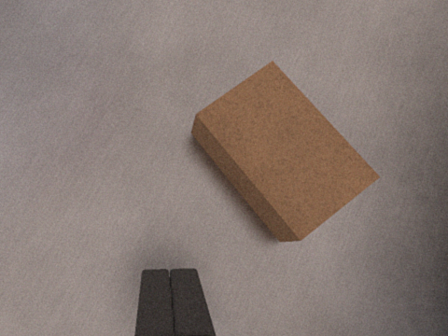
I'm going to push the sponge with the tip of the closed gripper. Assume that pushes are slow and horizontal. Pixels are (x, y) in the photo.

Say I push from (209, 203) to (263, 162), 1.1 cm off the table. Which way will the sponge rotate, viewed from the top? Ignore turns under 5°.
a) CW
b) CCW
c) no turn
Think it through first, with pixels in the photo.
In the photo, it goes mostly right.
The center of mass is at (276, 152).
The push's line passes through the center of mass.
Pushing right, through the center of mass, slides it with almost no turn.
Answer: c
